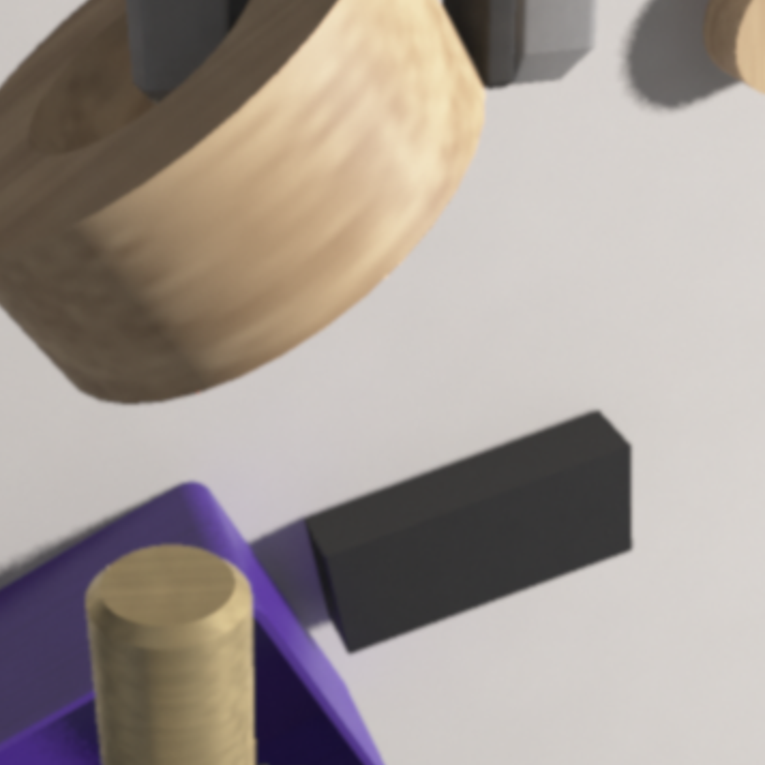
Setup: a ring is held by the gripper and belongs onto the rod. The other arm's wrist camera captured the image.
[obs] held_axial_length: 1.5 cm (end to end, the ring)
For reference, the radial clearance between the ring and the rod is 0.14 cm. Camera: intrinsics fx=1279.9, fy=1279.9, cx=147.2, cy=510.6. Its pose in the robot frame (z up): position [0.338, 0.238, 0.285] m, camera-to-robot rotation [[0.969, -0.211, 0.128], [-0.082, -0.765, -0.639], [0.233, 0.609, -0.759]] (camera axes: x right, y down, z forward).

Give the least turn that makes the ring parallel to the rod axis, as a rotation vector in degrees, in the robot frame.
[-1, -4, -33]

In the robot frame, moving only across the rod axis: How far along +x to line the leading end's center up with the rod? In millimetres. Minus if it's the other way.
-6.3

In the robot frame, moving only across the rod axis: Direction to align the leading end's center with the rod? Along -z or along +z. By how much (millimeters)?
-z, 8.7 mm

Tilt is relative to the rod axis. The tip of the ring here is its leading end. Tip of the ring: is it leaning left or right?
Right.

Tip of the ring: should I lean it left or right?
Left.

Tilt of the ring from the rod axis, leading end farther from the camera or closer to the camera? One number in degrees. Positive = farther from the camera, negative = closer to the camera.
10

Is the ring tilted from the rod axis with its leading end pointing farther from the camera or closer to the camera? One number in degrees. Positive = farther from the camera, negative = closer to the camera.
10

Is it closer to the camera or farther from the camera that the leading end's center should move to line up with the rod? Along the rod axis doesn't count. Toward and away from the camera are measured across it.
farther

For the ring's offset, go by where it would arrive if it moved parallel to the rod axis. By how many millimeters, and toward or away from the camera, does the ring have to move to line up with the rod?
6.9 mm away from the camera.

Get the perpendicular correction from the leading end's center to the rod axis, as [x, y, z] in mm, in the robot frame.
[-6.3, -0.6, -8.7]
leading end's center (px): (254, 218)
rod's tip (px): (167, 583)
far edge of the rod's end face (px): (168, 545)
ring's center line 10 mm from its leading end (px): (177, 111)
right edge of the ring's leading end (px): (482, 82)
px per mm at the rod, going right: 10.7
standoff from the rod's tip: 37.8 mm
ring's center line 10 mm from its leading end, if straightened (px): (253, 77)
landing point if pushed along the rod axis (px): (259, 627)
